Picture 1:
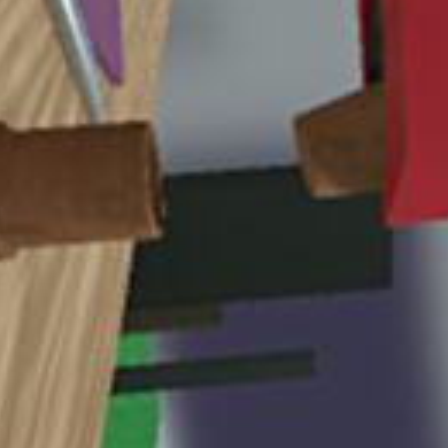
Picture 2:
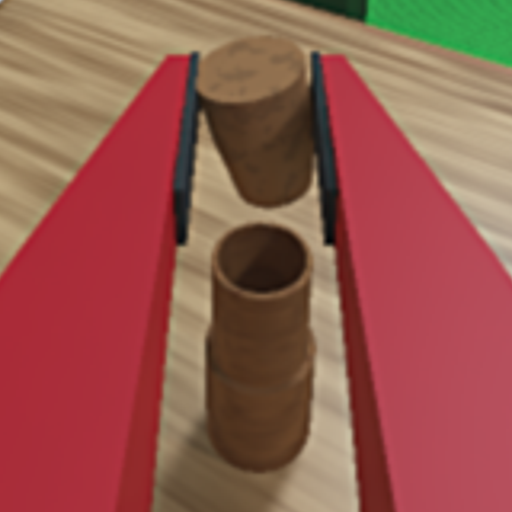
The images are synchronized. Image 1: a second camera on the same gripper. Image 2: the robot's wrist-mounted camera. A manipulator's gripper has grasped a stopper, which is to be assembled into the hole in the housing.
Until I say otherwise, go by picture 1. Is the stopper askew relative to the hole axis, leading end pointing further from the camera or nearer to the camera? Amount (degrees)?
nearer, 5°

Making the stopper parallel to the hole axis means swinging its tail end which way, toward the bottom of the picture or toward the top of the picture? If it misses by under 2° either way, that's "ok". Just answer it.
down

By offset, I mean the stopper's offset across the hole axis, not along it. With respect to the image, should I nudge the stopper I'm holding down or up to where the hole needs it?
down

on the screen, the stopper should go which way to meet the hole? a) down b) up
a

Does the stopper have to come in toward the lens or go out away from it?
out

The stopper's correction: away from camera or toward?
Away from the camera.

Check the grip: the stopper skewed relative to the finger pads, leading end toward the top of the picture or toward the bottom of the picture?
down
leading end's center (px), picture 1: [304, 156]
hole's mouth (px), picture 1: [155, 178]
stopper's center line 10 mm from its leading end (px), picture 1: [355, 143]
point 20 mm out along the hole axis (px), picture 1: [257, 170]
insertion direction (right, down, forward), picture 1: [-1.00, 0.08, -0.06]
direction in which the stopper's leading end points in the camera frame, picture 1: [-0.96, 0.26, -0.14]
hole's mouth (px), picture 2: [262, 257]
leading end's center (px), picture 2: [274, 180]
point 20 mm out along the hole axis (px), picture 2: [263, 189]
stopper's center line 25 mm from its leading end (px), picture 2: [251, 78]
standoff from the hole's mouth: 29.2 mm
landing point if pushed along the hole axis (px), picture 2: [271, 284]
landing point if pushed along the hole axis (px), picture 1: [149, 168]
